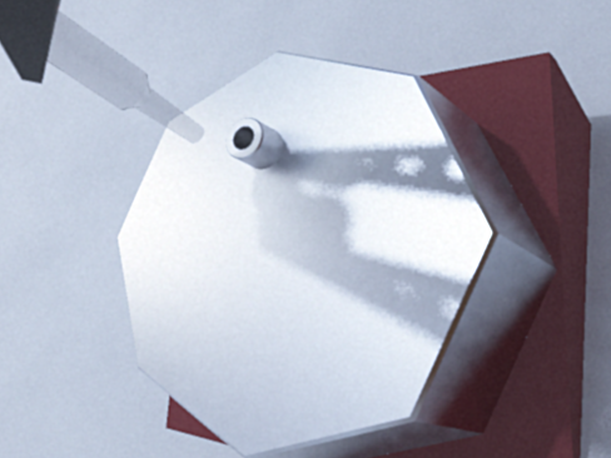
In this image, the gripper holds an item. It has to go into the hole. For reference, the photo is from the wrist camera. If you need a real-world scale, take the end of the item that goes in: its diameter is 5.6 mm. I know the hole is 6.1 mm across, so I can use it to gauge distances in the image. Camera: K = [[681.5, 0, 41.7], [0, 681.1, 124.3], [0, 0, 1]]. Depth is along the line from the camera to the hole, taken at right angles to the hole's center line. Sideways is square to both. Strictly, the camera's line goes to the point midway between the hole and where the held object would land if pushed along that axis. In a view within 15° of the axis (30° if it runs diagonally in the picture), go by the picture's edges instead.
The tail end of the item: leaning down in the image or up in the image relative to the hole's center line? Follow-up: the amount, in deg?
6° up

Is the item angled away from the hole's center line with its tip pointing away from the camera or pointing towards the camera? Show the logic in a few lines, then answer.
If it were straight, the item would be seen about 44° from end-on
It's seen about 53° from end-on
Its tail end leans 53 - 44 = 9° away from the camera, so its tip points towards the camera
Answer: Towards

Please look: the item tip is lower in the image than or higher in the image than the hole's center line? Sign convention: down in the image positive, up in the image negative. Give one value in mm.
4.3

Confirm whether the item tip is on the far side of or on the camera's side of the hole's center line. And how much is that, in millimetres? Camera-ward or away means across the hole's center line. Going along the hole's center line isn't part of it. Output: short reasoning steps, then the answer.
Tip at (196, 134), hole at (243, 137)
Gap along the axis ≈ 11.7 mm
Pushed straight in, it lands at (228, 150)
Its miss has a component of 7.0 px away from the camera
Scale that way ≈ 3.31 px/mm
Offset = 7.0 / 3.31 = 2.1 mm
Answer: 2.1 mm to the far side

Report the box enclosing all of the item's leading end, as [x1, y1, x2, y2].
[189, 126, 204, 143]

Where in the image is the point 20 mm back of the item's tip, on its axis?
(134, 92)

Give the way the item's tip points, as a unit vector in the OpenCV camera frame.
[0.77, 0.47, 0.44]

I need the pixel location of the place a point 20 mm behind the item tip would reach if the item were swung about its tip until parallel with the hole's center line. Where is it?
(136, 104)
